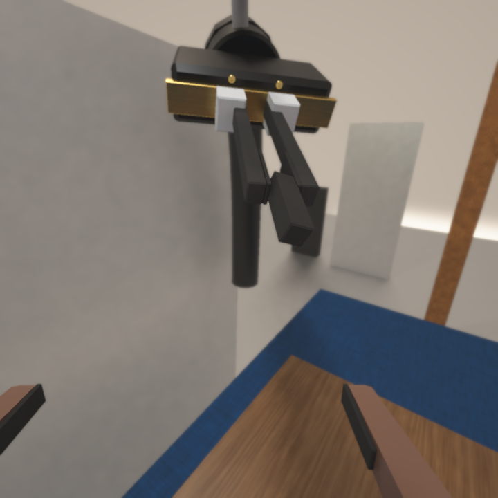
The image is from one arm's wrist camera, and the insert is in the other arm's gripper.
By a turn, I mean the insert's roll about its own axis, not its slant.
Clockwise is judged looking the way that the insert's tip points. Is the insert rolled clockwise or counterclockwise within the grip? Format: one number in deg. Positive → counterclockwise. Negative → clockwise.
15
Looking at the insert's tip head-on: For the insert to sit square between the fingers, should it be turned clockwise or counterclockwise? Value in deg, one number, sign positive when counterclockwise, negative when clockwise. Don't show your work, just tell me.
15
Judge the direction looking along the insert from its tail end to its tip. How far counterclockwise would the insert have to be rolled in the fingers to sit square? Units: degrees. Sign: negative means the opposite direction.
-15
